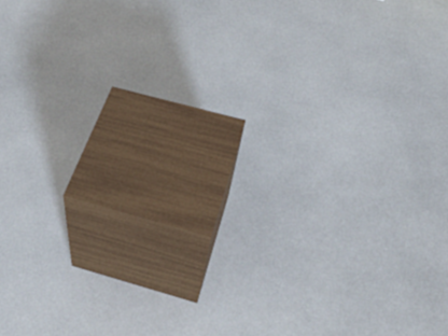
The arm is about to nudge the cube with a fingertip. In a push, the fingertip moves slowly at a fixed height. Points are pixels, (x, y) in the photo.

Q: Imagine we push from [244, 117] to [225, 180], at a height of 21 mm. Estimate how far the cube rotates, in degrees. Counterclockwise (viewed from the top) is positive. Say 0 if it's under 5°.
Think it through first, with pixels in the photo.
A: In the photo, it goes mostly down.
The center of mass is at [155, 196]. Projected to the push's height, it's at [154, 203].
The push's line passes right of the center of mass.
Pushing down, right of the center of mass, turns it clockwise.
Answer: -24
